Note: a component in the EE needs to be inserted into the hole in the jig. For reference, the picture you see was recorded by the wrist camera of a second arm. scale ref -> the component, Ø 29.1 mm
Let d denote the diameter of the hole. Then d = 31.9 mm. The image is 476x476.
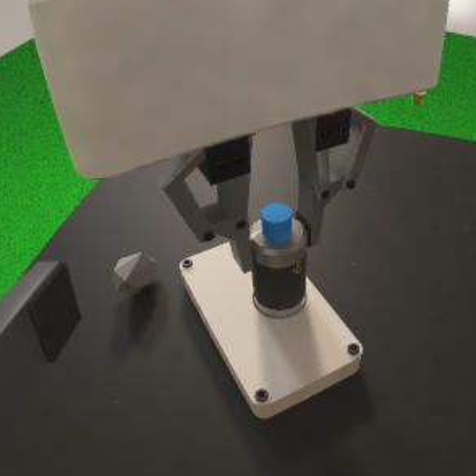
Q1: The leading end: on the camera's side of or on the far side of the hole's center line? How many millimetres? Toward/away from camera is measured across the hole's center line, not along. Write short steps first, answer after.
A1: Leading end at [279, 298], hole at [279, 296]
Gap along the axis ≈ 0.9 mm
Pushed straight in, it lands at [280, 299]
Its miss has a component of 2.7 px towards the camera
Scale that way ≈ 1.35 px/mm
Offset = 2.7 / 1.35 = 2.0 mm
Final answer: 2.0 mm to the camera's side

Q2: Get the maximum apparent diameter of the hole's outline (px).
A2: 55

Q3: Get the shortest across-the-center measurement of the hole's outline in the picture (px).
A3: 42

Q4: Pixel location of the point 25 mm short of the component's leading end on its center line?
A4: [278, 268]

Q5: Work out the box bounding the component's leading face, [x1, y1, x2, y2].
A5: [258, 282, 301, 315]

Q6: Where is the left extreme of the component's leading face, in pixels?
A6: [258, 299]

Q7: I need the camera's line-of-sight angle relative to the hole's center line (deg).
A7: 39
